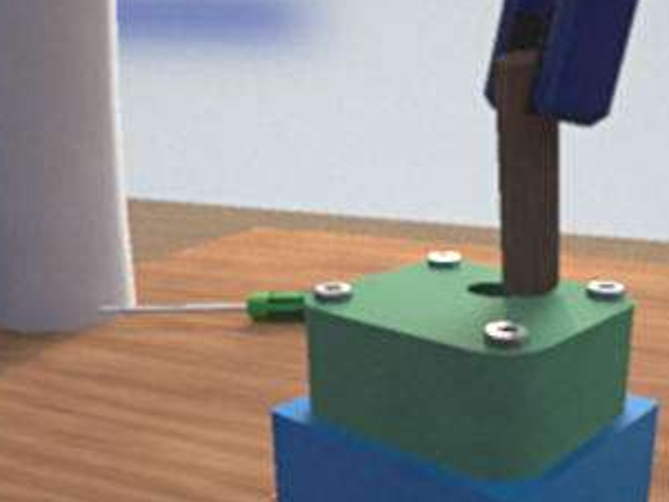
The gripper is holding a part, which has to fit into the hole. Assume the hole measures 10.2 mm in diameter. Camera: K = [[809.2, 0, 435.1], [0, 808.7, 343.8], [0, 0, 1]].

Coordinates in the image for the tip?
(530, 285)
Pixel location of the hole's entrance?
(496, 289)
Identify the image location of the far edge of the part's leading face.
(530, 274)
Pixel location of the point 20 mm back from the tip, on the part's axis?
(528, 168)
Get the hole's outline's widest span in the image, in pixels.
61
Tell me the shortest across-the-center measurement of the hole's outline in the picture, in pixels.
16
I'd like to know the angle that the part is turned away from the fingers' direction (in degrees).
21.5
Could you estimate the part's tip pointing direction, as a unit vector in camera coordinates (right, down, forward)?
[0.07, 0.87, 0.49]
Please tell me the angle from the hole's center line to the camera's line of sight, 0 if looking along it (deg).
74.6
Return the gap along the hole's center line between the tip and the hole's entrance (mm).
1.0
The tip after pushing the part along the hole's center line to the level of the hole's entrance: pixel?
(530, 291)
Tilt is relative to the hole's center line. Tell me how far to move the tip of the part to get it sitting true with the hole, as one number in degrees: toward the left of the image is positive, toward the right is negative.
3.5°
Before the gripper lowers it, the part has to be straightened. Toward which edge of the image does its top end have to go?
Right
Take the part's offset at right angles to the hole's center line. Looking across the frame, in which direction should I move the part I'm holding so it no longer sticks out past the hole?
To the left.
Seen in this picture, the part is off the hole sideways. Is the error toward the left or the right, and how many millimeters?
Toward the right, 5.7 mm
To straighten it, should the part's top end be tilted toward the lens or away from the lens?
Away from the lens, 10.7 degrees.
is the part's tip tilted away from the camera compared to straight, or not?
yes
